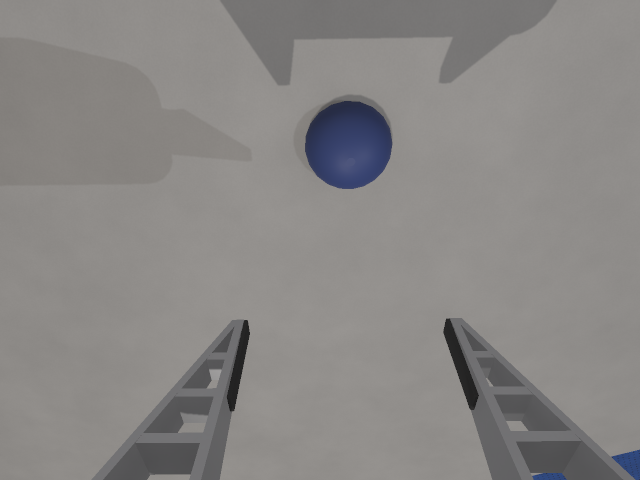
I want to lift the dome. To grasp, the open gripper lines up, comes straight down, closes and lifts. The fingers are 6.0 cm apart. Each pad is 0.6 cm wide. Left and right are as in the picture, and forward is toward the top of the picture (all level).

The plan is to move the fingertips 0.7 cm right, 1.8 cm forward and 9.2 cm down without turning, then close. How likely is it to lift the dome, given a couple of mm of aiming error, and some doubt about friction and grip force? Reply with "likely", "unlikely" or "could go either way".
likely

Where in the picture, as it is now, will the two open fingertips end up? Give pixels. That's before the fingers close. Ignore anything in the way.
[289, 159] and [416, 158]

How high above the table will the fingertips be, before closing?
0.7 cm
